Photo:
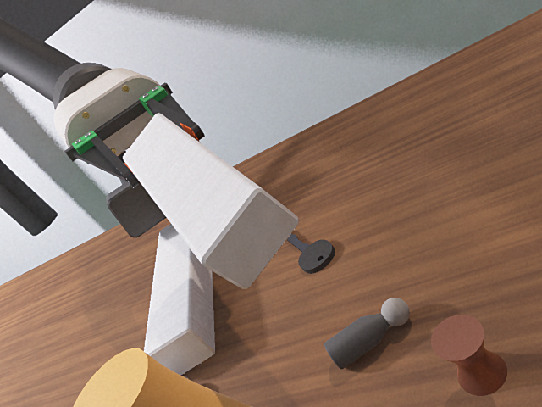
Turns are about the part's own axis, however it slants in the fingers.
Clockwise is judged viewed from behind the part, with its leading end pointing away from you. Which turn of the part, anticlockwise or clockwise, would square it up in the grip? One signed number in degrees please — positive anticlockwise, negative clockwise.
19

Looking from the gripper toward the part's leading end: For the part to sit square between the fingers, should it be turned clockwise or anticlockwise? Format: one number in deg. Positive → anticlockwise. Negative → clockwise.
19

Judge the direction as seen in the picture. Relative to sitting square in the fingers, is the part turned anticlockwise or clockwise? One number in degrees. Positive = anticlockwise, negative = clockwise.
19
